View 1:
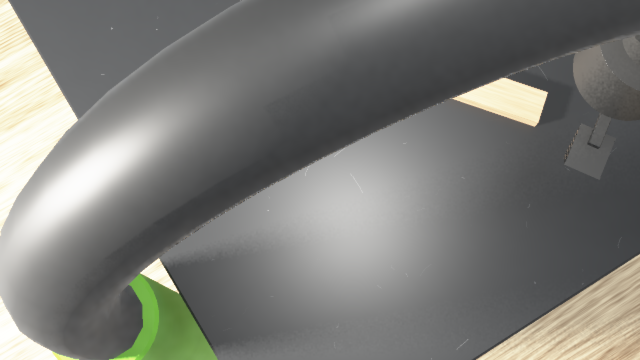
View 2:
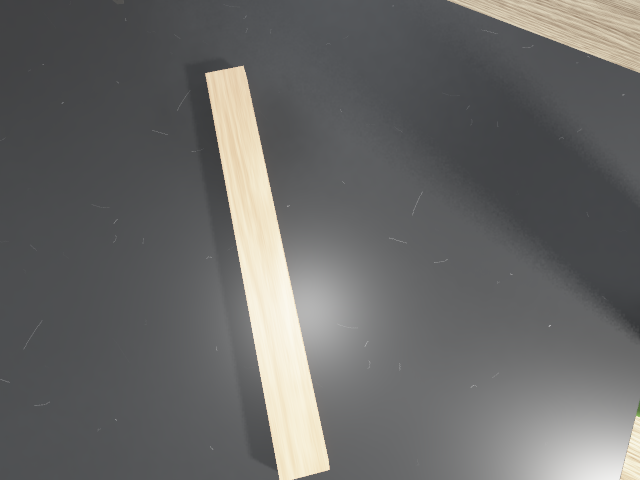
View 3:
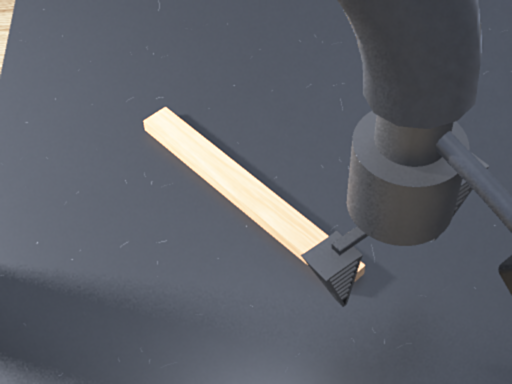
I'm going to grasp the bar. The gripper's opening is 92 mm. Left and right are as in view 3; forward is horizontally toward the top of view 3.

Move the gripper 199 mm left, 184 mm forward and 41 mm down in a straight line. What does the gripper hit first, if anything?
Nothing
